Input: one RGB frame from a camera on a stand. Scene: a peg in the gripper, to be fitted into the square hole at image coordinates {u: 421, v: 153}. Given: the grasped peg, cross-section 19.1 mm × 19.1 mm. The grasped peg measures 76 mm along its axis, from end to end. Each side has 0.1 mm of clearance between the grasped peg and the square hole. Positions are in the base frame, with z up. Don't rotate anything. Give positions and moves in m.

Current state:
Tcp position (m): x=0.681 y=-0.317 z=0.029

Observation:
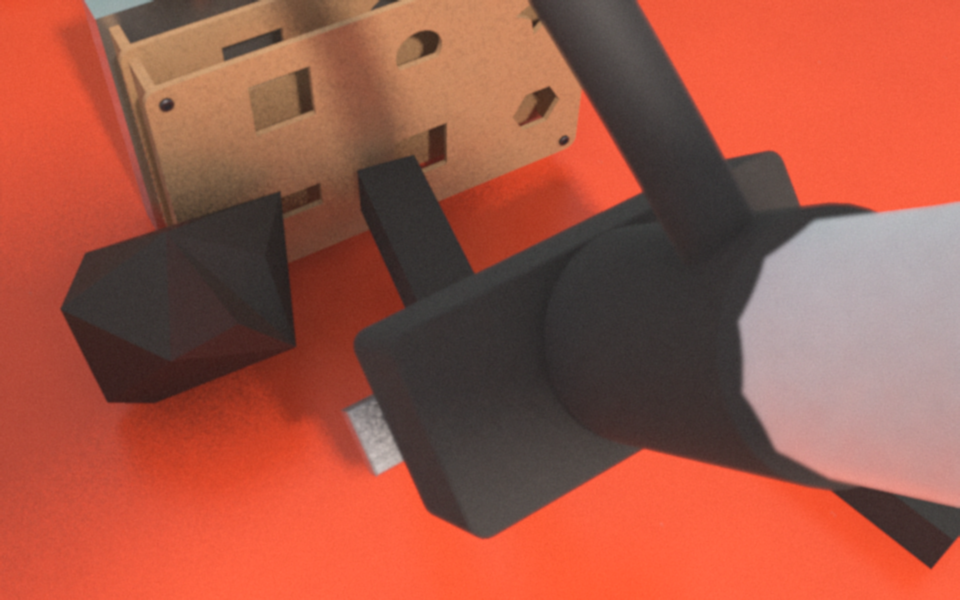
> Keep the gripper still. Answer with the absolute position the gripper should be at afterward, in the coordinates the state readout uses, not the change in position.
x=0.681 y=-0.317 z=0.029
